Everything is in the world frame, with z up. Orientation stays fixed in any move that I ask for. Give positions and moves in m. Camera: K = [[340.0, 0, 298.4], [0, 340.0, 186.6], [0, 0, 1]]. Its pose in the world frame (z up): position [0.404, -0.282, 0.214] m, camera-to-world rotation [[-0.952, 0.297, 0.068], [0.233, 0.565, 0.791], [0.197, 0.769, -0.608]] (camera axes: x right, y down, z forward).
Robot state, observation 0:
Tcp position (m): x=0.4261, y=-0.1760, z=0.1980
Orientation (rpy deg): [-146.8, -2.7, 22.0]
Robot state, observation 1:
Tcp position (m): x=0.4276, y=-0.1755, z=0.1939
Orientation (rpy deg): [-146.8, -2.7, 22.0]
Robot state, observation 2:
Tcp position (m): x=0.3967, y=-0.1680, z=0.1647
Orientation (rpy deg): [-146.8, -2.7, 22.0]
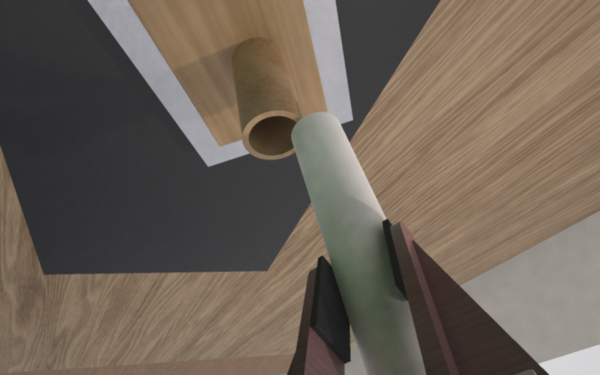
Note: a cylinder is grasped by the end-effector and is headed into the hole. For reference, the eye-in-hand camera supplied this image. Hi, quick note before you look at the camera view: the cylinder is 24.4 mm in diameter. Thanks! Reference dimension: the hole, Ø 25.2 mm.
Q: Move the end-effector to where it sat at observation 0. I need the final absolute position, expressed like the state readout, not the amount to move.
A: x=0.4261, y=-0.1760, z=0.1980
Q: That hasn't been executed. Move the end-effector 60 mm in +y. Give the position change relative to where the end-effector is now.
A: x=0.0000, y=0.0600, z=0.0000
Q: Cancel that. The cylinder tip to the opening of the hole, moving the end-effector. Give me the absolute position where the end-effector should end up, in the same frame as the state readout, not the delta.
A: x=0.4158, y=-0.1728, z=0.1636
